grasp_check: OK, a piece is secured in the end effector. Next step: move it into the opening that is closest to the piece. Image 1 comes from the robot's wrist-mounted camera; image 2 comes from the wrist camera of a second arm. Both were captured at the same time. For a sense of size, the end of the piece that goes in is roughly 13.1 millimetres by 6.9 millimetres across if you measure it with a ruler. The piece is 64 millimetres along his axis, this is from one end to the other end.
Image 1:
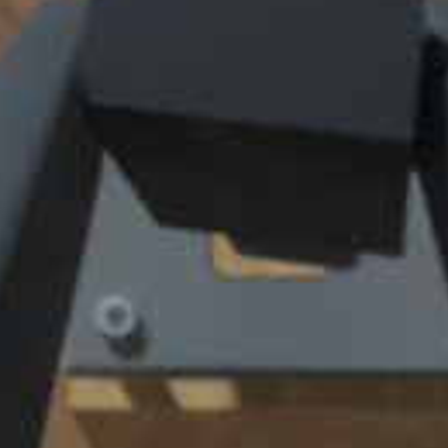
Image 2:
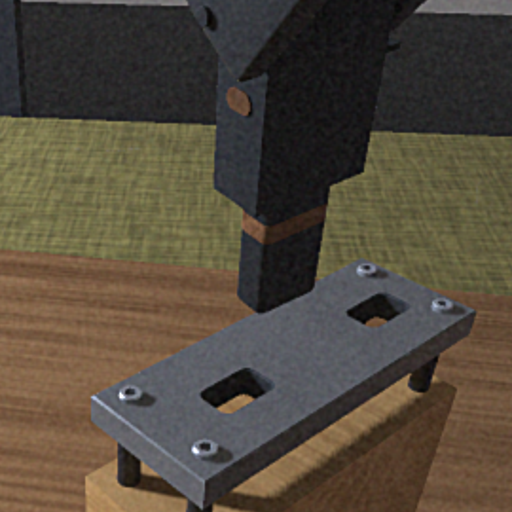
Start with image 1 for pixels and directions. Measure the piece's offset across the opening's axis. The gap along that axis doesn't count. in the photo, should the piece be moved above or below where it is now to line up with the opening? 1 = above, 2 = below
1
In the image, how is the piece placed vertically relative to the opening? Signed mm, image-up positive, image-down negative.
-4 mm
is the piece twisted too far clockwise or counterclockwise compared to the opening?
clockwise
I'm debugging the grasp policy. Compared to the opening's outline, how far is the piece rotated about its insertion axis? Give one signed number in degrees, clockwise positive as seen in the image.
8°
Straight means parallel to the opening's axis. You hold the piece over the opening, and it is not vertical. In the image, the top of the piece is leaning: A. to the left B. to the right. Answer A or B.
A
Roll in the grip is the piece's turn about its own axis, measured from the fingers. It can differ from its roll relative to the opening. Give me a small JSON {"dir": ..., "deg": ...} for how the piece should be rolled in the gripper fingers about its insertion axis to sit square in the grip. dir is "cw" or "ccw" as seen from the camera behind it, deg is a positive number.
{"dir": "ccw", "deg": 8}
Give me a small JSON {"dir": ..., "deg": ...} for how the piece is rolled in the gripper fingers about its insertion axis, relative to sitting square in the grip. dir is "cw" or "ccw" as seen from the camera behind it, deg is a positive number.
{"dir": "cw", "deg": 8}
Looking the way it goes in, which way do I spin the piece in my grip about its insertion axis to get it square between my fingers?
Counterclockwise
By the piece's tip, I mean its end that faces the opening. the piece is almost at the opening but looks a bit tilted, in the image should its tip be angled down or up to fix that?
its tip should be angled down.
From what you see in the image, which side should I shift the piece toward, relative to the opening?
The left
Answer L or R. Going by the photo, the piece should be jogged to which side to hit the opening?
L
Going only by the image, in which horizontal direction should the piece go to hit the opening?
Leftward
